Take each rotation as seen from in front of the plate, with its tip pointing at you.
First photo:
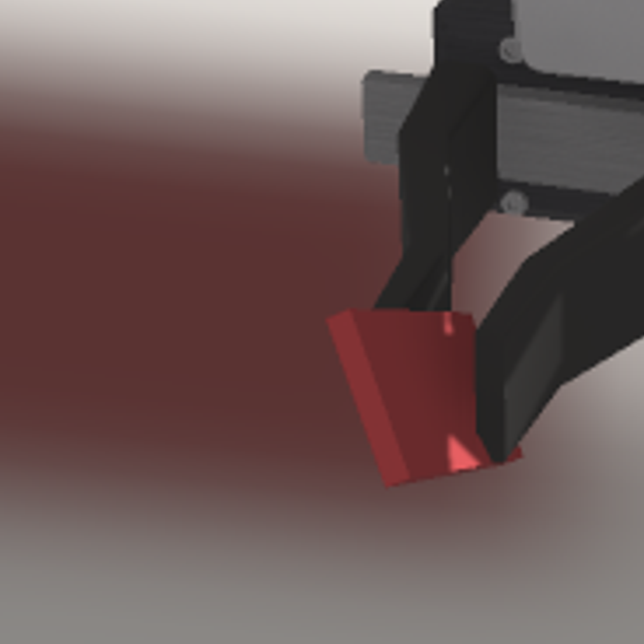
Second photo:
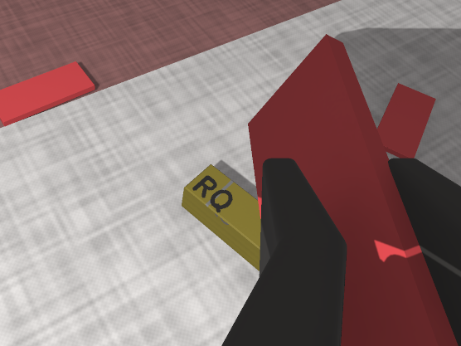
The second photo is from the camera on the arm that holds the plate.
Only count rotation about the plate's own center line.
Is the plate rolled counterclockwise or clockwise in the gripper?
counterclockwise
